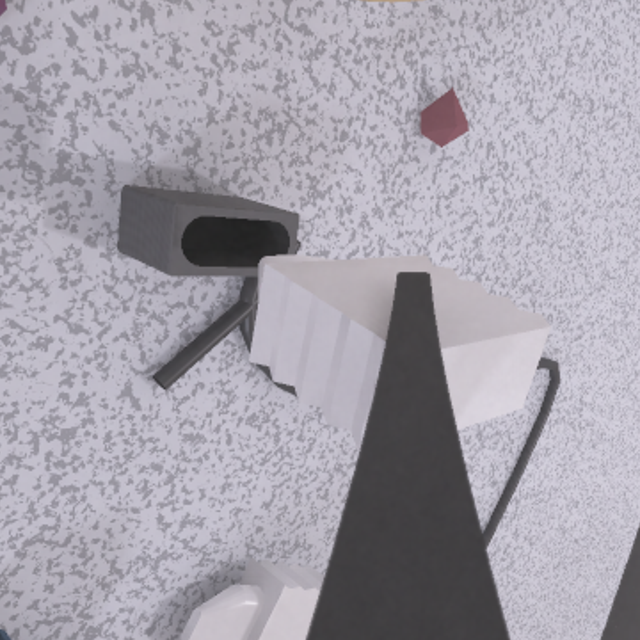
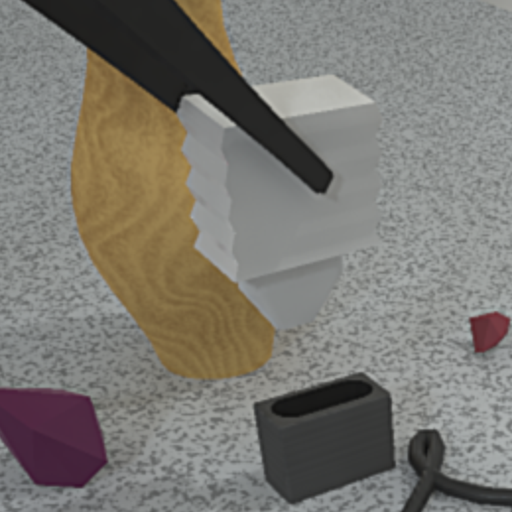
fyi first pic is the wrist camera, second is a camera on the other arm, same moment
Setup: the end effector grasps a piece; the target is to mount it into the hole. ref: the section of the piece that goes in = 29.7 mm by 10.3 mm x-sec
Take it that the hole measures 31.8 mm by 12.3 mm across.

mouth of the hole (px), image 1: (239, 243)
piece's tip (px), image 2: (294, 322)

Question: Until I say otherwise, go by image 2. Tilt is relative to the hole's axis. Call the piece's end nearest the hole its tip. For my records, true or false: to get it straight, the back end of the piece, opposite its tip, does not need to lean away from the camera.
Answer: False

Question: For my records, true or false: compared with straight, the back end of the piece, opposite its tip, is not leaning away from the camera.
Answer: True
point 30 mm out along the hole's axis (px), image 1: (315, 271)
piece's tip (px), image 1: (281, 264)
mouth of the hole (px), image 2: (323, 398)

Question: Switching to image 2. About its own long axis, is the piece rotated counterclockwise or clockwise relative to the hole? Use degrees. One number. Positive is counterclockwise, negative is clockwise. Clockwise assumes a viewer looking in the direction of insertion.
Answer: 4

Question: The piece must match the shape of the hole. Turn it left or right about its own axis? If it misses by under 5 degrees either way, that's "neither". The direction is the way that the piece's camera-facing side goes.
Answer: neither

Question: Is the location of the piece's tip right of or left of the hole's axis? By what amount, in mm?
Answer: 5 mm left
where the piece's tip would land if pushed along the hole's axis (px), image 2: (305, 402)
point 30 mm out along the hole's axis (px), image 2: (311, 299)

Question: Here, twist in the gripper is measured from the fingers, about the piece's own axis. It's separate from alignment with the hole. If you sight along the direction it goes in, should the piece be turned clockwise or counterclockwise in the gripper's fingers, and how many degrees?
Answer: Counterclockwise, 11 degrees

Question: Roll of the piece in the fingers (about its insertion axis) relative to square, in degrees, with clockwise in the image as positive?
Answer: 11°
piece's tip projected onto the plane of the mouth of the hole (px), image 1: (219, 241)
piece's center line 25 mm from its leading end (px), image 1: (353, 309)
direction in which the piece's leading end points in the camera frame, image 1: [-0.69, -0.44, 0.58]
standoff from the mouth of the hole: 25 mm

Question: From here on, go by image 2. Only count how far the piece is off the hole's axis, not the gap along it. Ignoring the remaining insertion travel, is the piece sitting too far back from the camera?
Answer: No.

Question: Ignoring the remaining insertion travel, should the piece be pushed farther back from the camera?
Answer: Yes.

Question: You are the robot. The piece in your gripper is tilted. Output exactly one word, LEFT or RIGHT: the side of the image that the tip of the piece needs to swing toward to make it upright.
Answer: RIGHT

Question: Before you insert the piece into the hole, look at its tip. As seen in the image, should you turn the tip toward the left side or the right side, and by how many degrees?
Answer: The right side, 4 degrees
